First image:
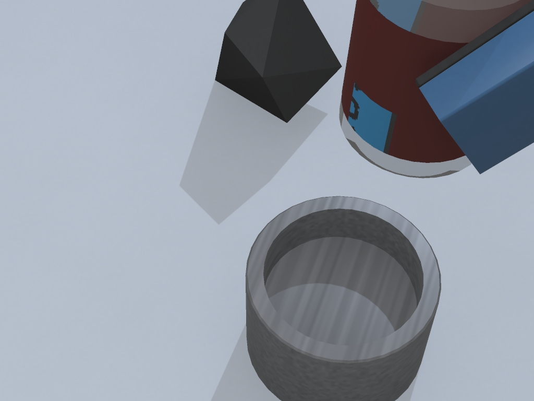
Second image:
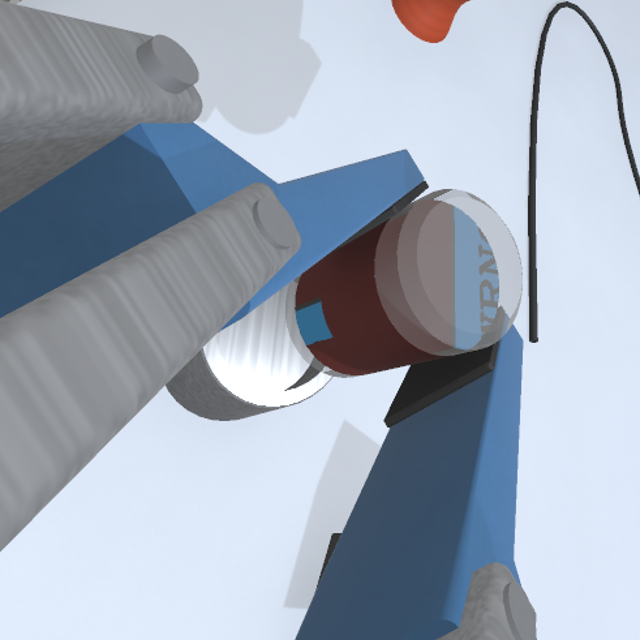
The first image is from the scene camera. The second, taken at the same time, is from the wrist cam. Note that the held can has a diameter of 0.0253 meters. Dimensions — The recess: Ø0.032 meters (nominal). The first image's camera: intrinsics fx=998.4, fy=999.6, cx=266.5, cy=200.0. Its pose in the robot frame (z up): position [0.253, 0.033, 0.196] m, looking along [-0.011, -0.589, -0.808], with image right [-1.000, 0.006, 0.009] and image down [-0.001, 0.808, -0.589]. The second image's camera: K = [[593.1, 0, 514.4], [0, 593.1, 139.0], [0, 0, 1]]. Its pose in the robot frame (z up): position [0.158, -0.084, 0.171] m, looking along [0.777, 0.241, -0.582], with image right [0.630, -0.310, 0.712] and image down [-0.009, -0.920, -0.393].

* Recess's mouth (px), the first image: (343, 273)
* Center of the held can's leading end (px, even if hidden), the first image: (412, 127)
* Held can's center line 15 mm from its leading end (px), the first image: (428, 63)
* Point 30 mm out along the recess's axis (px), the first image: (355, 183)
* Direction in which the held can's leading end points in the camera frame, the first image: [-0.05, 0.61, 0.79]
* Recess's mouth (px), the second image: (281, 322)
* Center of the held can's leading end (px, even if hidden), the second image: (343, 309)
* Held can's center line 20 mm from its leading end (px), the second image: (401, 288)
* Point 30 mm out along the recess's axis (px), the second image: (348, 293)
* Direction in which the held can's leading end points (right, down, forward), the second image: [-0.69, 0.37, 0.62]
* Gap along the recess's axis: 40.4 mm
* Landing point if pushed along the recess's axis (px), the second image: (249, 348)
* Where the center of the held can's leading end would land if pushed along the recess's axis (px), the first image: (386, 257)

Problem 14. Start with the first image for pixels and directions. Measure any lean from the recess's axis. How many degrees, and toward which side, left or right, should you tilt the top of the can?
2 degrees, left

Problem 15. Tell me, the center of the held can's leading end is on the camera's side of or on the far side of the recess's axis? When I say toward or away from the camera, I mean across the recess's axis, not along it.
Far side

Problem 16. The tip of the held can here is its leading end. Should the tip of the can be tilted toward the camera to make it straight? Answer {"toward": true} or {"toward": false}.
{"toward": false}

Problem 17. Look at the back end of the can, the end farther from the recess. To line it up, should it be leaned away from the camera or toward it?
Toward it

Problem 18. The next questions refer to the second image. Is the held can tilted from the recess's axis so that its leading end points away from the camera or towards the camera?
Away

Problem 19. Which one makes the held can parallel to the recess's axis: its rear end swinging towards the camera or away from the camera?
Away

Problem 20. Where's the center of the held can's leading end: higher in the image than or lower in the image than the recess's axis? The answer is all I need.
Lower

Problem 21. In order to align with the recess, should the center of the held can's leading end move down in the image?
No
